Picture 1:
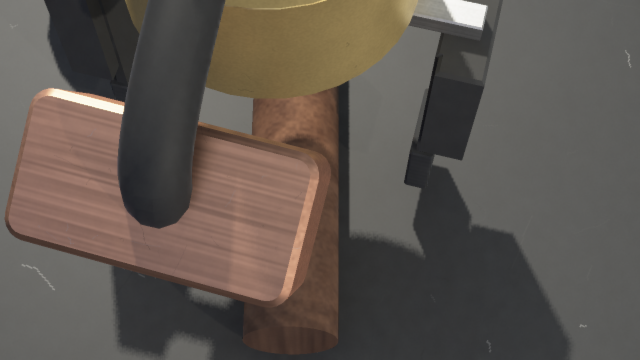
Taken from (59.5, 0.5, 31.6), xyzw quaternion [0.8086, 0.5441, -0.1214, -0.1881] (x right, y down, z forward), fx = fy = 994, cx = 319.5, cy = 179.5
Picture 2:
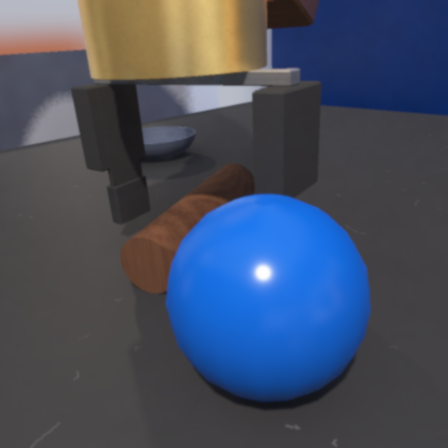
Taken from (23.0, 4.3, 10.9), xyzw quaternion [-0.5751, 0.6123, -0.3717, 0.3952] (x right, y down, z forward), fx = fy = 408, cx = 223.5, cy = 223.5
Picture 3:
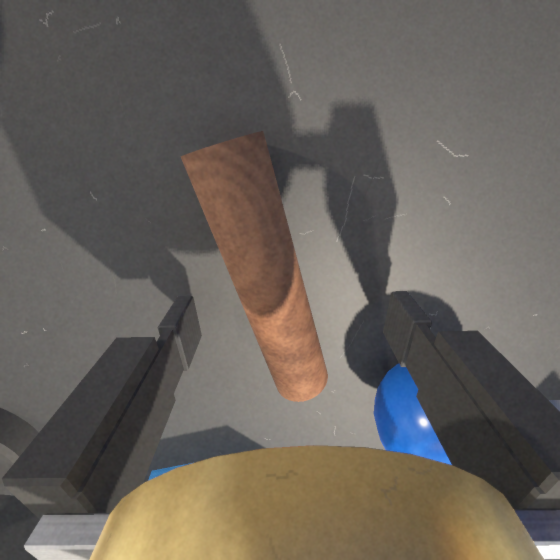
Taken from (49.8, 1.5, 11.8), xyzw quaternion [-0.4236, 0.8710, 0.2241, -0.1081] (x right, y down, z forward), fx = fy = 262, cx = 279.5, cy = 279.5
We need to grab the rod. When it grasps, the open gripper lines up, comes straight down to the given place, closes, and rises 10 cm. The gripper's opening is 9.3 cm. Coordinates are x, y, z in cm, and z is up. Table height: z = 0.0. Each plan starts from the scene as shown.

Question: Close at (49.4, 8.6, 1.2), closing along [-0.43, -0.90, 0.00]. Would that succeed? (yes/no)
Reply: no

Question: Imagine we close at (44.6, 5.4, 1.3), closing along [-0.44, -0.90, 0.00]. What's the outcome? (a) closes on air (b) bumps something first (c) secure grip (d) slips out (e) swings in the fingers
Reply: c

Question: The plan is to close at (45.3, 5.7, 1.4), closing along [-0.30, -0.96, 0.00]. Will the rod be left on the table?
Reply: No

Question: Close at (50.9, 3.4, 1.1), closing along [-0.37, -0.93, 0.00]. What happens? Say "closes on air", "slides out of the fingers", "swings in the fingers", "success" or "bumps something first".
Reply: success

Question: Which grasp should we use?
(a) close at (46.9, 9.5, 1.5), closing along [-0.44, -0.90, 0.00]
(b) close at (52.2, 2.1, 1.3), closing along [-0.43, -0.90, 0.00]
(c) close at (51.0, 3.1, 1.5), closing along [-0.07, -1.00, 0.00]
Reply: (c)
